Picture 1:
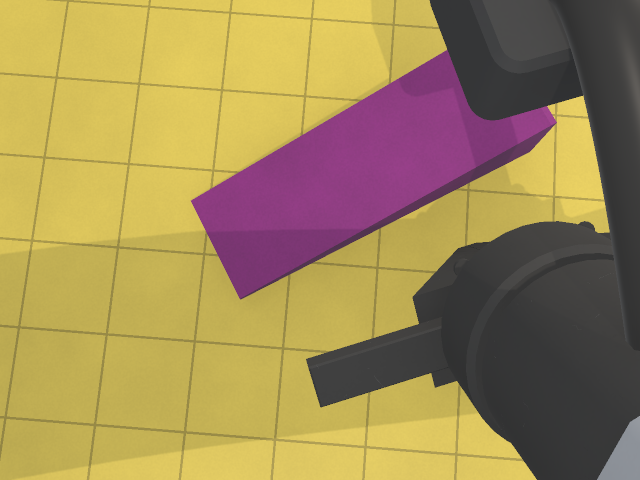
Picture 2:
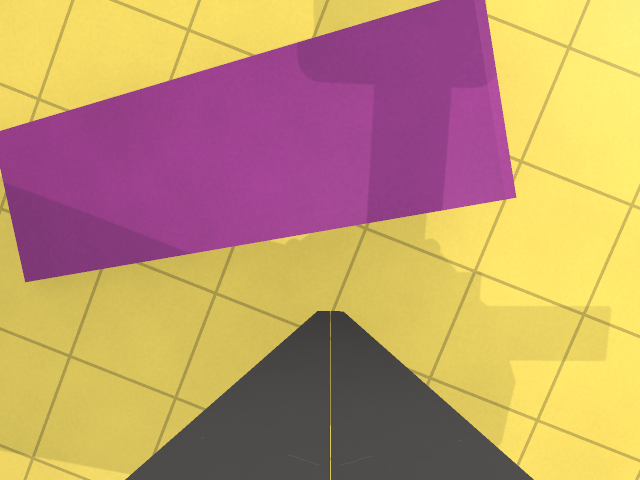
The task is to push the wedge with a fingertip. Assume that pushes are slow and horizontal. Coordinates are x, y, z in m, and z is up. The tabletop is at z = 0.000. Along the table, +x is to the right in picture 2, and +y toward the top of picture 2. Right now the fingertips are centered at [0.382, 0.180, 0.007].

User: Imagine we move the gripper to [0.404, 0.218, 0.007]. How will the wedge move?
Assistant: It slides, and turns counterclockwise by about 10° (seen from above).

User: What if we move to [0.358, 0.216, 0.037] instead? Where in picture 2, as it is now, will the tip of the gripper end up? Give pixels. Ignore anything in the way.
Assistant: [196, 162]

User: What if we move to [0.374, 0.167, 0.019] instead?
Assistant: [294, 391]
